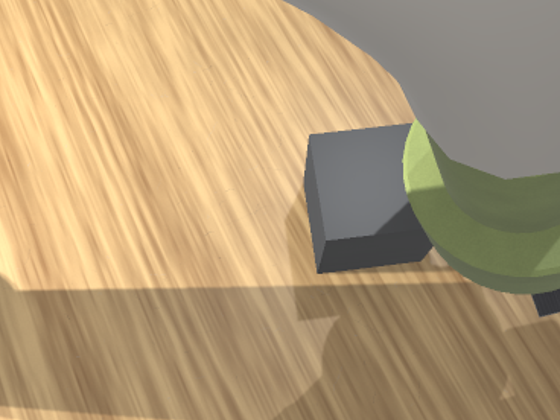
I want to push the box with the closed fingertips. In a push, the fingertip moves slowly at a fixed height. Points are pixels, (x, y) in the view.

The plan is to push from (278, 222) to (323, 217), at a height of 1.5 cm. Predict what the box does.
It slides along with almost no turn.
